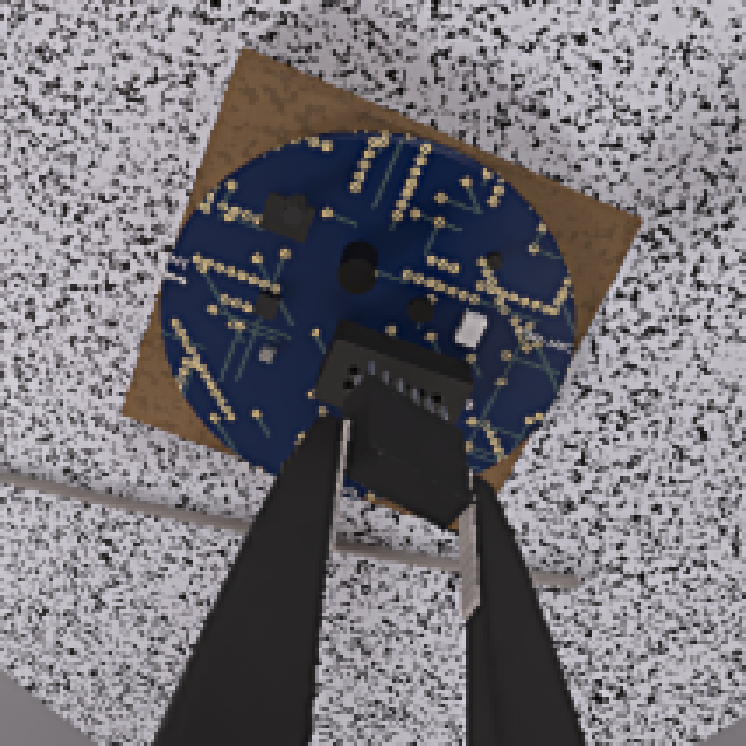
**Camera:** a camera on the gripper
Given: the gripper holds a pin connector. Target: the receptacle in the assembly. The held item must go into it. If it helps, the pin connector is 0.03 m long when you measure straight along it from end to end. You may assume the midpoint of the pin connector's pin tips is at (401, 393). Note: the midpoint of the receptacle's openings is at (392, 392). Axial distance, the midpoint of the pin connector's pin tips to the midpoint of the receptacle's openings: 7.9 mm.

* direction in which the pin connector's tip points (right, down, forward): [-0.05, -0.33, 0.94]
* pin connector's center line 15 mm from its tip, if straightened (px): (399, 438)
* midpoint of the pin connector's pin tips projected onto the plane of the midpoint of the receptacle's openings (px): (402, 372)
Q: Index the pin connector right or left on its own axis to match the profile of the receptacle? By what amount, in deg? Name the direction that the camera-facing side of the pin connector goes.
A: 16.5 degrees left
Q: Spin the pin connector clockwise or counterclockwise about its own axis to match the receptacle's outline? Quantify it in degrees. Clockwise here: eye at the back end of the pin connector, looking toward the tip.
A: 16.5 degrees counterclockwise
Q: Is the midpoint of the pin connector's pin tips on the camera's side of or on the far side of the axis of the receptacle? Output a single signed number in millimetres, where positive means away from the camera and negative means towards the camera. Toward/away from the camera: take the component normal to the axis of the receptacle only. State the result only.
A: -4.8
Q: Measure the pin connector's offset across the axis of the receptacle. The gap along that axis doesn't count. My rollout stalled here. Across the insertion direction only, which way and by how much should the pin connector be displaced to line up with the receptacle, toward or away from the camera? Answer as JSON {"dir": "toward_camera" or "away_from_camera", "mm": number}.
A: {"dir": "away_from_camera", "mm": 4.8}
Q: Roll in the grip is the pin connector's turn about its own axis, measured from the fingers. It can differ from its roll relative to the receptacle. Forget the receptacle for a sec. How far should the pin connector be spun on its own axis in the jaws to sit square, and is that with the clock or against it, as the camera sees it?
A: 11.3 degrees against the clock
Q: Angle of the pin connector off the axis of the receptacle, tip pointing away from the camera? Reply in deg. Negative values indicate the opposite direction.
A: -0.9
